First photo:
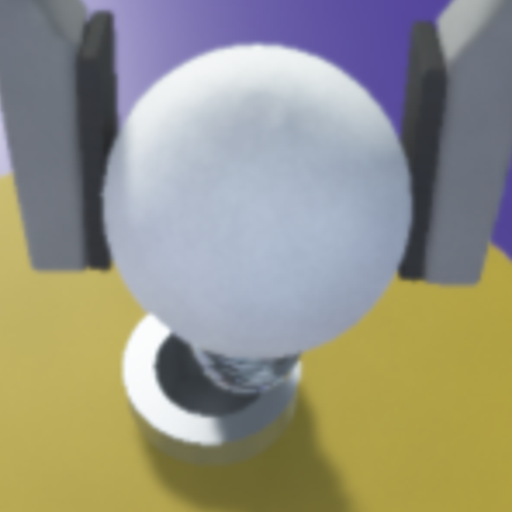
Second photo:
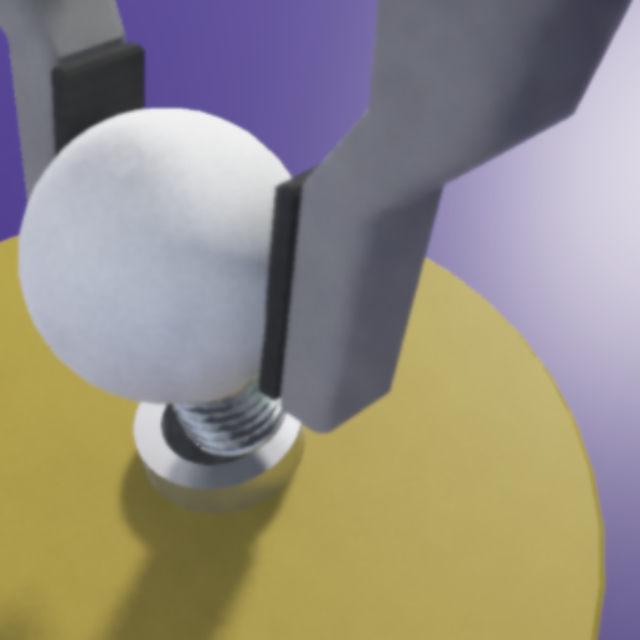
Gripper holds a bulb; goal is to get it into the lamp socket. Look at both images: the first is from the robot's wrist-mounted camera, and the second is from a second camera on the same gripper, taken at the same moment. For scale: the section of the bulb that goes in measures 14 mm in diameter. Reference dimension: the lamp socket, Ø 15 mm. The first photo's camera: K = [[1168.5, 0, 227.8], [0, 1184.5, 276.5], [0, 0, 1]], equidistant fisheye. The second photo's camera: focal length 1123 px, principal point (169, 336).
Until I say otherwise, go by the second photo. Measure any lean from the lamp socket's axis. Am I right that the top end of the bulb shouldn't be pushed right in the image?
No
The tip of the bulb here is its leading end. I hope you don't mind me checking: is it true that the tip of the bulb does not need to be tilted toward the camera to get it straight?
No
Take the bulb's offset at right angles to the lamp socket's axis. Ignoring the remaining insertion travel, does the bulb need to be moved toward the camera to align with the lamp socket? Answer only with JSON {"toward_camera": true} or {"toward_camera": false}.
{"toward_camera": false}
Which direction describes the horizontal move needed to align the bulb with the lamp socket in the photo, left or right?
Left
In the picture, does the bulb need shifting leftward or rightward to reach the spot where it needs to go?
It needs shifting leftward.
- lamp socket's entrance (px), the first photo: (212, 365)
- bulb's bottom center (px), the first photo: (247, 342)
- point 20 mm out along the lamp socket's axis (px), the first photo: (210, 269)
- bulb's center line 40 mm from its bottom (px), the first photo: (260, 156)
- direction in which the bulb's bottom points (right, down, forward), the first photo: [-0.02, 0.48, 0.88]
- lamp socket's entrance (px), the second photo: (216, 418)
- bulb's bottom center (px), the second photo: (236, 410)
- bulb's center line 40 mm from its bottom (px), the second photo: (143, 207)
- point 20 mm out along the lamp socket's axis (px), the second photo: (189, 317)
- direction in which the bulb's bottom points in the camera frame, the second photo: [0.27, 0.55, 0.79]
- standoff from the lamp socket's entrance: 5 mm
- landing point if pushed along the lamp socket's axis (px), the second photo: (241, 433)
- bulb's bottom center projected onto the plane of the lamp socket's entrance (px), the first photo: (247, 364)
